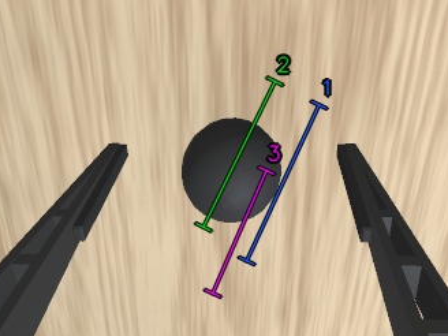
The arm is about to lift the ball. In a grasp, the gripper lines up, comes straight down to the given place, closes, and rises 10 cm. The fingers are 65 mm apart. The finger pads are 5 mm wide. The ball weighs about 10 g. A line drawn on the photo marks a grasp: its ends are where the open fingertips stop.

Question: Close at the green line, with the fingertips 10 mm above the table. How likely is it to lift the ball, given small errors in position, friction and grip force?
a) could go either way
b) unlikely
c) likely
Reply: c
